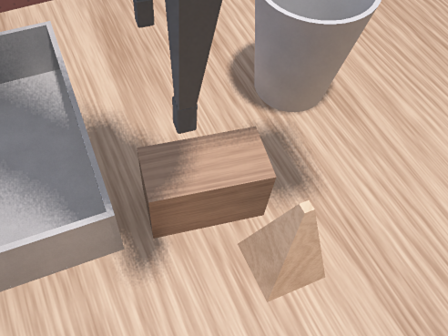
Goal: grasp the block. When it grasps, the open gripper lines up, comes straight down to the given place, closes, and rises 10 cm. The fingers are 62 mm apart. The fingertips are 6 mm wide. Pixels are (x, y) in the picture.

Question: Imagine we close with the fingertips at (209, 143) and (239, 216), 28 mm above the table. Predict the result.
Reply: It's held firmly, and lifts cleanly.
